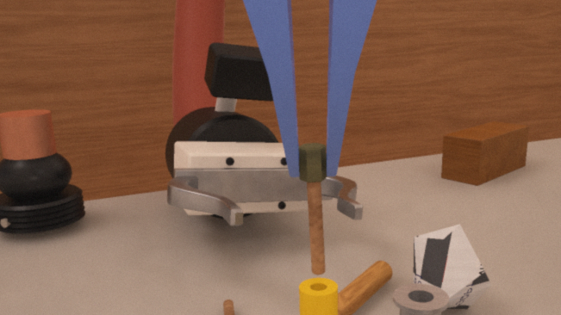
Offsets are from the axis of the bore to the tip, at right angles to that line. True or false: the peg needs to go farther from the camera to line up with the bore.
False
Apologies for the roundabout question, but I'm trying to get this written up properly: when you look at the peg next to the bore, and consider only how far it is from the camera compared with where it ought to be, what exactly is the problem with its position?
It's too far from the camera
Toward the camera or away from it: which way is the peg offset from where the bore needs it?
Away
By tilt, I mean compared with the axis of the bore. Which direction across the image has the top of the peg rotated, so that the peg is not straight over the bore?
Left
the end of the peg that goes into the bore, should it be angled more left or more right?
left
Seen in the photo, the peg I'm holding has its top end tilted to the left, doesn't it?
Yes
